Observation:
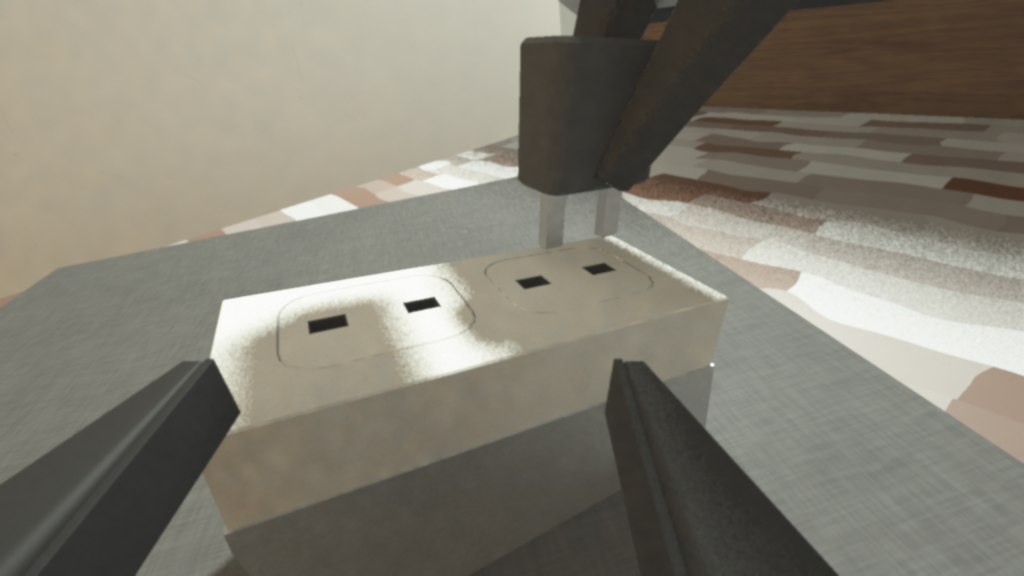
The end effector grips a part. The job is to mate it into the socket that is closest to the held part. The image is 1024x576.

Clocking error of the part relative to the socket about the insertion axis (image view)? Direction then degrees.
CCW 5.0 deg

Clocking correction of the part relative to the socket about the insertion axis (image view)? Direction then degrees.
CW 5.0 deg

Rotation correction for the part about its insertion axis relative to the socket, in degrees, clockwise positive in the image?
+5.0

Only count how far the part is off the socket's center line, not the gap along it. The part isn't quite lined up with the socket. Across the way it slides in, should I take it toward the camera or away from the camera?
toward

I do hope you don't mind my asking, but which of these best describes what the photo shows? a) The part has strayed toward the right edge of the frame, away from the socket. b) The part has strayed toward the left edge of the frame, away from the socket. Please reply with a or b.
a

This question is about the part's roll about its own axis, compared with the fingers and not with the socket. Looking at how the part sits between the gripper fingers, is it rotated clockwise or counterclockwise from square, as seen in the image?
Counterclockwise

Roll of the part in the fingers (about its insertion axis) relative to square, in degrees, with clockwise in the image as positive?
-5.0°

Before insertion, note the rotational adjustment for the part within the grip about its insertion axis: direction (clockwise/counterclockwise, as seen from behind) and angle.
Clockwise, 5.0°
